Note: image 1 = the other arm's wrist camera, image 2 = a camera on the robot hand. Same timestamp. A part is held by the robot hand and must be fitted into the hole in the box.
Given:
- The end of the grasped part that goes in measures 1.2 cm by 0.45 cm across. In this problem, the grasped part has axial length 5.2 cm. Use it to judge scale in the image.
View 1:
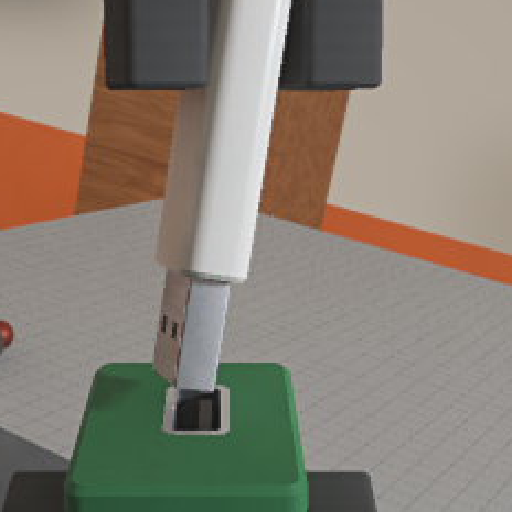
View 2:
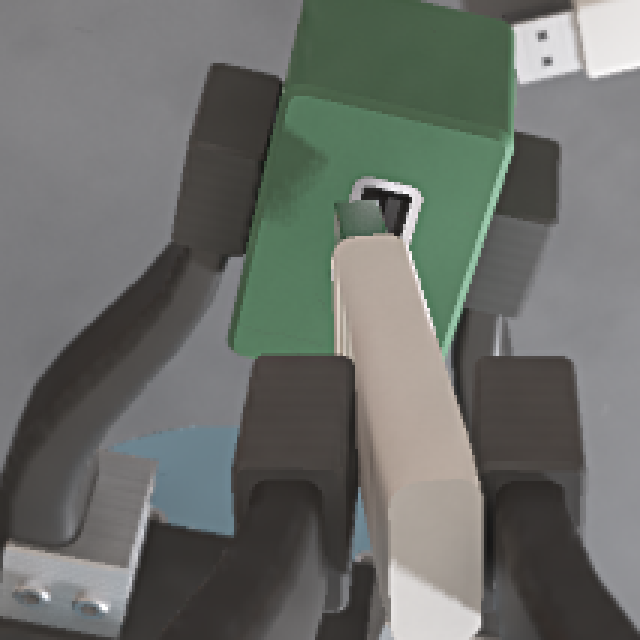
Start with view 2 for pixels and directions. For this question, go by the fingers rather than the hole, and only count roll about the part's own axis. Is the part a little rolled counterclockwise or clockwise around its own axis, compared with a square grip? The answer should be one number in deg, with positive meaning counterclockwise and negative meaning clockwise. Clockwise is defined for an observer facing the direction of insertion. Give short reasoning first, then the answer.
Across its tip, its midline runs from x=334, y=254 to x=378, y=251
Square in the fingers, that would run from x=334, y=254 to x=378, y=251
So it's rolled about 0°
Answer: 0
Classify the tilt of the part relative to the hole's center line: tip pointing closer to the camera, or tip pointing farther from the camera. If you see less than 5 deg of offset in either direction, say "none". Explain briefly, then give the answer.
Tip at x=356, y=253
50 mm back along its center line: x=431, y=548
If it were straight, that would be at x=302, y=635
The difference has a component of 85.2 px closer to the camera
At about 8.88 px/mm, that's 85.2 / 8.88 = 9.6 mm
Its tail end leans asin(9.6 / 50) = 11° that way, so its tip points farther from the camera
Answer: farther
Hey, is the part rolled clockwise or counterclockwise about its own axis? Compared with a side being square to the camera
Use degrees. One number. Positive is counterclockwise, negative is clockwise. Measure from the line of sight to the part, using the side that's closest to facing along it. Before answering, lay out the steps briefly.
Across its tip, its midline runs from x=334, y=254 to x=378, y=251
Square to the camera, that would run from x=335, y=258 to x=378, y=247
So it's rolled about 11° clockwise
Answer: -11
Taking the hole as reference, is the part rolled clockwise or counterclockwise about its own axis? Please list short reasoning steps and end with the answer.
Across its tip, its midline runs from x=334, y=254 to x=378, y=251
Matched to the hole, that would run from x=335, y=250 to x=378, y=256
So it's rolled about 13° counterclockwise
Answer: counterclockwise
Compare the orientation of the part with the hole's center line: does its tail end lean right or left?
right
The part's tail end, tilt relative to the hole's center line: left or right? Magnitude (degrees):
10 deg right
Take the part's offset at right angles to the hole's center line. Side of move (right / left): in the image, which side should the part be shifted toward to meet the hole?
Right
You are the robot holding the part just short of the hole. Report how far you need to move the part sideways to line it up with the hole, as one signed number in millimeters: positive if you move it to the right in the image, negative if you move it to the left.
+1.6 mm
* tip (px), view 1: x=181, y=381
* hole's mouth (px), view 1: x=197, y=409
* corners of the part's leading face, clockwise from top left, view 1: x=150, y=369, x=189, y=373, x=214, y=393, x=173, y=388
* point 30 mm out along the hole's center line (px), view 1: x=195, y=136
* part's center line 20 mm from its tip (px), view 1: x=209, y=199
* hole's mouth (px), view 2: x=375, y=238
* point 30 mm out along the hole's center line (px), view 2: x=349, y=436
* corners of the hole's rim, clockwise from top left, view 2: x=363, y=184, x=413, y=195, x=385, y=290, x=338, y=279
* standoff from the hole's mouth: 3.3 mm
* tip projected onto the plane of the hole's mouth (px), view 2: x=359, y=234
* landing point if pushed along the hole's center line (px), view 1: x=181, y=408
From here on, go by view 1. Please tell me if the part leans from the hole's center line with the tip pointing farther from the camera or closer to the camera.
closer
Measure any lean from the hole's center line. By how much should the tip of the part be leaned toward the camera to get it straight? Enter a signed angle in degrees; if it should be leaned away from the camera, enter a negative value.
-12°
